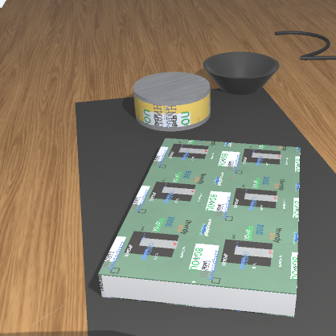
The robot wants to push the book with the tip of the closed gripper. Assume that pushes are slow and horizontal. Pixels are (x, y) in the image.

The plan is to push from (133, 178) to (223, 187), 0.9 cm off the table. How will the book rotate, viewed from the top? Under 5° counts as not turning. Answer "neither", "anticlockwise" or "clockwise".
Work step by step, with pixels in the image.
In the image, it goes mostly right.
The center of mass is at (217, 210).
The push's line passes above the center of mass.
Pushing right, above the center of mass, turns it clockwise.
Answer: clockwise
